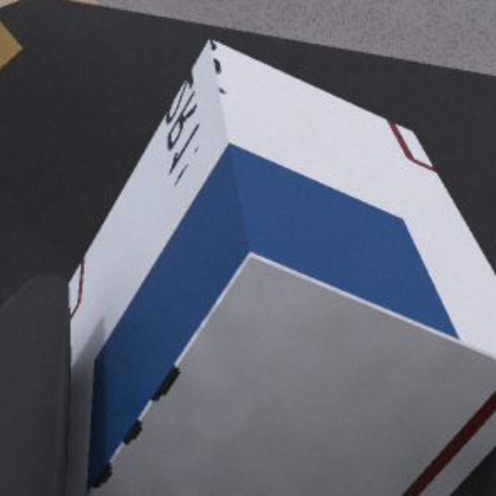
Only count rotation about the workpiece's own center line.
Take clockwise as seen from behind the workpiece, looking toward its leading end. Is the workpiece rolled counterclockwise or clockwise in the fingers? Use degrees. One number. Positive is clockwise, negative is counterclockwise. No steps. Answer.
25
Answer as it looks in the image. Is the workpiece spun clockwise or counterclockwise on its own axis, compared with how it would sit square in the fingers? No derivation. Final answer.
clockwise
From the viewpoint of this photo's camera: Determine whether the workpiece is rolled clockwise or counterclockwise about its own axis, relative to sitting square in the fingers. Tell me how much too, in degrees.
clockwise, 25°
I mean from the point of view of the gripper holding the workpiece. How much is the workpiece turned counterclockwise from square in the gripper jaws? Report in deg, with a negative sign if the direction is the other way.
-25
